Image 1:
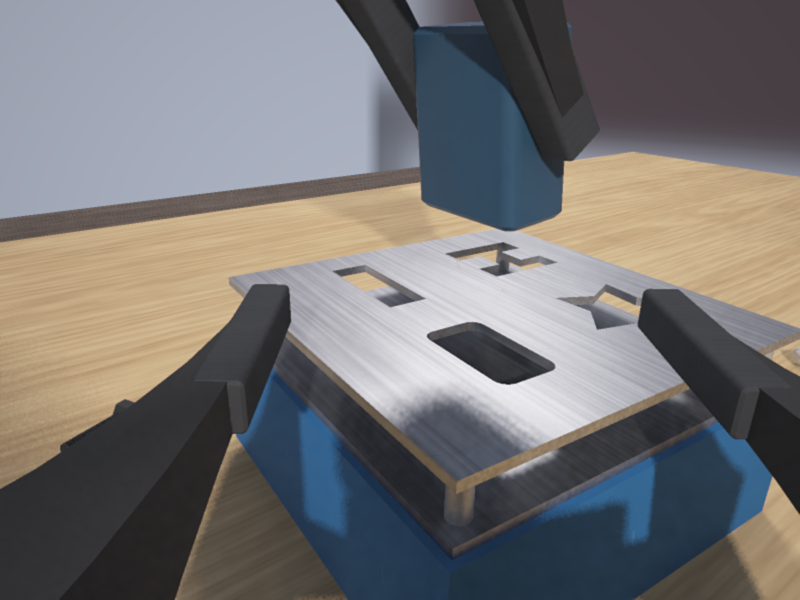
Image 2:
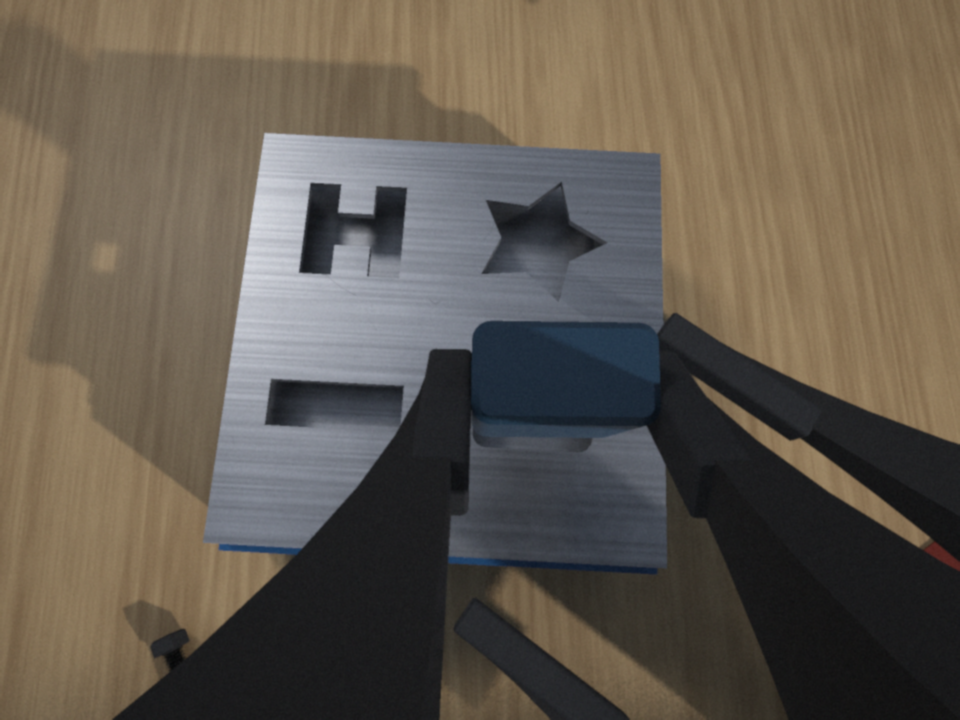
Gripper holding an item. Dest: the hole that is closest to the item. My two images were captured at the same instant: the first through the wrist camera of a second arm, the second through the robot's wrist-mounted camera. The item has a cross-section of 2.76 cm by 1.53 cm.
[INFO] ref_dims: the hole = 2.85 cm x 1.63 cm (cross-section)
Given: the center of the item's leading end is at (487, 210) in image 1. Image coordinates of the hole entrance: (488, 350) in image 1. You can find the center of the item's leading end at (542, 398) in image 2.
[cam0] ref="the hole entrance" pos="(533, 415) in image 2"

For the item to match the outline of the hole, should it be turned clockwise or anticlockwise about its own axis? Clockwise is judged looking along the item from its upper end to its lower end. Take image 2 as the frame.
clockwise
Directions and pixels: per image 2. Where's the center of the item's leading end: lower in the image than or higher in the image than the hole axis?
lower
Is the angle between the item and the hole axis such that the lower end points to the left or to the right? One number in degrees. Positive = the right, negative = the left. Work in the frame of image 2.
0
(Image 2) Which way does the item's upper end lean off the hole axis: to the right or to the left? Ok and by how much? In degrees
0°
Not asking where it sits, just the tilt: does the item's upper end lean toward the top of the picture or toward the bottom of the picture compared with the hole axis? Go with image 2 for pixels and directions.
down
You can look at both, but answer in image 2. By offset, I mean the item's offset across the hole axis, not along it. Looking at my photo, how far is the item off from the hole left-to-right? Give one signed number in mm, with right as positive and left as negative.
-0.8 mm
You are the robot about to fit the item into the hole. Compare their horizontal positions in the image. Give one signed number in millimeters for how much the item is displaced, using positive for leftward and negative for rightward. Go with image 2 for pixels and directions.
+0.8 mm
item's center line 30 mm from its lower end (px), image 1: (488, 48)
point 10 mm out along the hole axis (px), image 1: (491, 308)
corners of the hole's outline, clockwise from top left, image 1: (420, 334), (475, 319), (562, 367), (504, 388)
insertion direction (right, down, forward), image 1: [-0.02, 0.93, 0.38]
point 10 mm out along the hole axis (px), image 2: (536, 407)
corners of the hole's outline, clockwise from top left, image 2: (475, 379), (592, 385), (592, 453), (471, 446)
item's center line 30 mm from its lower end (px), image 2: (563, 375)
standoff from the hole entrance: 31.6 mm
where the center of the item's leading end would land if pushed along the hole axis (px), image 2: (530, 425)
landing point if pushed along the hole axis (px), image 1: (477, 351)
